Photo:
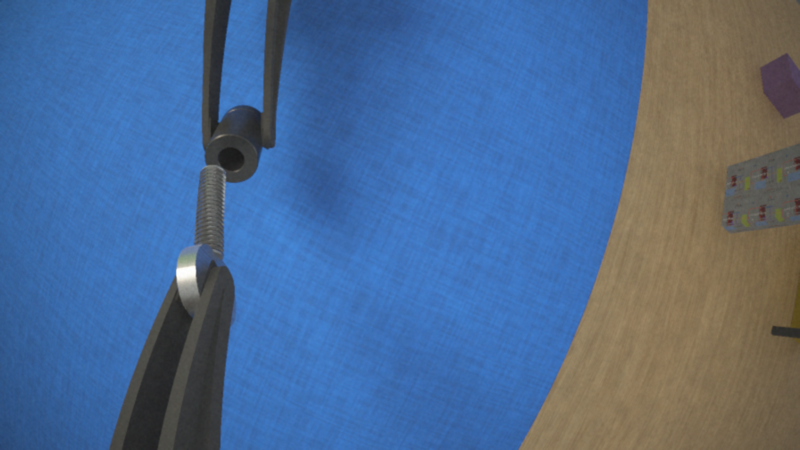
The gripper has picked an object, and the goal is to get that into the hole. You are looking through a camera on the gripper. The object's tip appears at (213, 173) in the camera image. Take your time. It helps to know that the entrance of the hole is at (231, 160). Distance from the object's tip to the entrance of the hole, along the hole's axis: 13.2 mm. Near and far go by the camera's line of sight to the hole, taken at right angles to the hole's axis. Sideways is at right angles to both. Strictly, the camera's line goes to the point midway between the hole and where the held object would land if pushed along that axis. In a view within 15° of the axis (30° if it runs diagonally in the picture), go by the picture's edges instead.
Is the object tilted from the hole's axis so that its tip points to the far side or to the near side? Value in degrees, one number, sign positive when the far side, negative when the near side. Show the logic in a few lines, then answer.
If it were straight, the object would be seen about 36° from end-on
It's seen about 50° from end-on
Its tail end leans 50 - 36 = 14° to the far side, so its tip points to the near side
Answer: -14

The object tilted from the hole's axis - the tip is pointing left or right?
Left
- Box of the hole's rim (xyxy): [218, 148, 244, 171]
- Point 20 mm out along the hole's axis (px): (220, 190)
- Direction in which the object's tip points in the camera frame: [-0.24, -0.85, 0.47]
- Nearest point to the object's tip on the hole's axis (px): (224, 178)
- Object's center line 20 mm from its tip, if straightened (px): (199, 208)
